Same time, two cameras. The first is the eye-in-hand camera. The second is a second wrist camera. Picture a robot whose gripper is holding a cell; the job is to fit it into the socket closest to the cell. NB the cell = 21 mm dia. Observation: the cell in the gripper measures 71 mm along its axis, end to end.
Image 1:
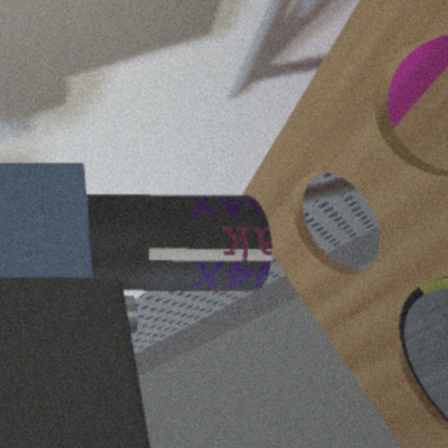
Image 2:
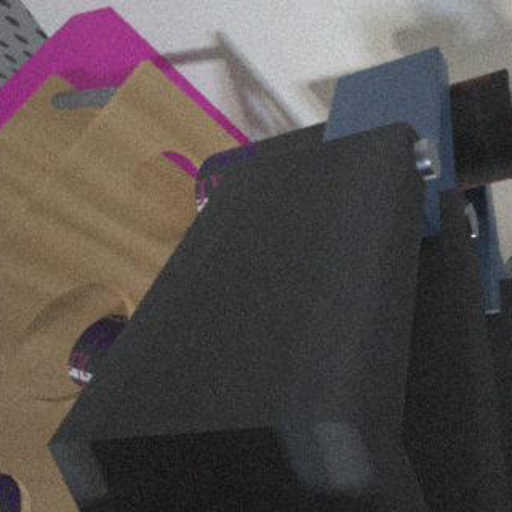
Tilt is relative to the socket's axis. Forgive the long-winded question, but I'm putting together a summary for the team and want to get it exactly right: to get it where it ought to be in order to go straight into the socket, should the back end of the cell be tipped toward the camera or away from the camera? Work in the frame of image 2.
Toward
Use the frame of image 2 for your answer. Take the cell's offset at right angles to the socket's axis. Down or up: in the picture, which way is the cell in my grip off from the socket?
up
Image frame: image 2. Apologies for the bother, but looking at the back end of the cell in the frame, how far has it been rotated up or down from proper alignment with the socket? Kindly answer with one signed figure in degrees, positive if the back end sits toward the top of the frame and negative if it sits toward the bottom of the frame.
+14°
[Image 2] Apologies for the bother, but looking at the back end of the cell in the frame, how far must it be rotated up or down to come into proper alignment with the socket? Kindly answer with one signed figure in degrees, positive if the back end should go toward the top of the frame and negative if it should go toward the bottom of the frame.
-14°
